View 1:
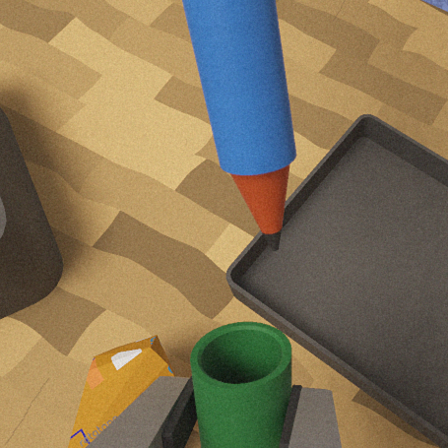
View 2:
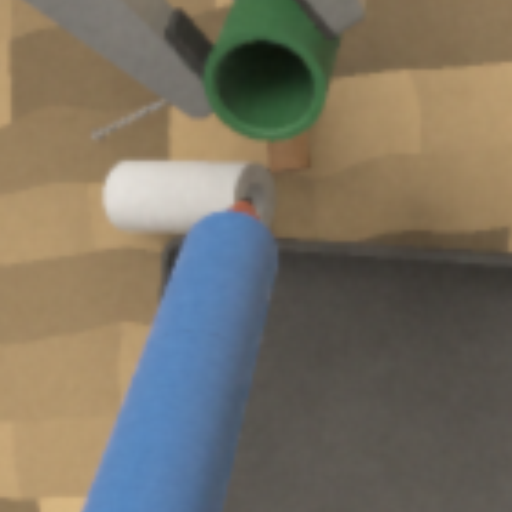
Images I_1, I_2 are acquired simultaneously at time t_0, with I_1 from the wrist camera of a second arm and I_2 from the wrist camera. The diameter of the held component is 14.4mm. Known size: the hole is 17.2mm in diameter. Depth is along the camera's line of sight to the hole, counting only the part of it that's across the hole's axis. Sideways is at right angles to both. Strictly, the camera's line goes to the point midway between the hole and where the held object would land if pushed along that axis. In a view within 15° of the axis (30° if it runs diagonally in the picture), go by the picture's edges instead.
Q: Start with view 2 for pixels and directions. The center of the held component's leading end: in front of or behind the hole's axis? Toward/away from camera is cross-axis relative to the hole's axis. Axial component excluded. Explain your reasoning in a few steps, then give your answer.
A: View 2: leading end at [247, 200], hole at [264, 87]
View 1: leading end at [275, 249], hole at [242, 352]
Let g be the gap along the axis, d the offset away from view 2's camera, and s the offset to the right in view 2
s ≈ 3.0 mm
In view 2 it looks 18.6 mm out along the axis: 0.47 g + 0.88 d - 0.01 s = 18.6
In view 1 it looks 20.2 mm out along the axis: 0.76 g + 0.22 d + 0.61 s = 20.2
Solving: g = 21.3 mm, d = 9.8 mm
Answer: behind
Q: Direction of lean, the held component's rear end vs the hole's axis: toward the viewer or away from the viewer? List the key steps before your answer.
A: If it were straight, the held component would be seen about 33° from end-on
It's seen about 24° from end-on
Its rear end leans 33 - 24 = 9° toward the viewer, so its leading end points away from the viewer
Answer: toward
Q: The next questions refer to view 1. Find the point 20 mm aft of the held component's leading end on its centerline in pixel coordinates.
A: [258, 160]
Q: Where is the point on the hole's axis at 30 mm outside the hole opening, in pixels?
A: [234, 227]
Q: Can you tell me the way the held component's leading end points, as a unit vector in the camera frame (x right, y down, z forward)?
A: [0.08, 0.85, 0.53]
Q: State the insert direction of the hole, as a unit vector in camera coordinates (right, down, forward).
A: [-0.05, 0.89, 0.46]
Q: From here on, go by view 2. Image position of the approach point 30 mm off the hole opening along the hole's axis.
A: [235, 174]
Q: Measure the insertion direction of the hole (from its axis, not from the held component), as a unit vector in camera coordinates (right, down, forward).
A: [0.02, -0.55, 0.83]
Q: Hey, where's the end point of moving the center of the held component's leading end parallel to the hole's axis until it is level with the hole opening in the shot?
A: [266, 138]
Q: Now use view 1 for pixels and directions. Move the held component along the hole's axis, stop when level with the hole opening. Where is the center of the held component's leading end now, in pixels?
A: [276, 330]
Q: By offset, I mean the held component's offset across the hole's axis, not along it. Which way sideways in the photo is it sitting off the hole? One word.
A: right
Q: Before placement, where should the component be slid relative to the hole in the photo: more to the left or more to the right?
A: It should be slid more to the left.
